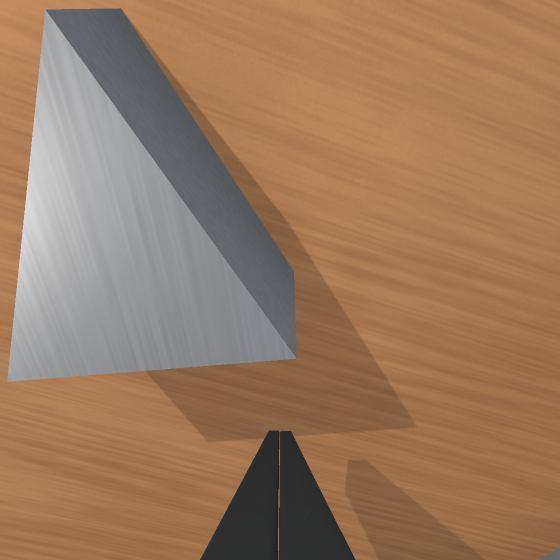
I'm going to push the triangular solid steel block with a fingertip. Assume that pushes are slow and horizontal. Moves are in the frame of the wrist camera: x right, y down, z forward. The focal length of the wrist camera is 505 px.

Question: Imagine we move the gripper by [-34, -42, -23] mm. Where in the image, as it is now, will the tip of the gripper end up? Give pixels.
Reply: [136, 302]

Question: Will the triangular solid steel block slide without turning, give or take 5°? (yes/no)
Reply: no
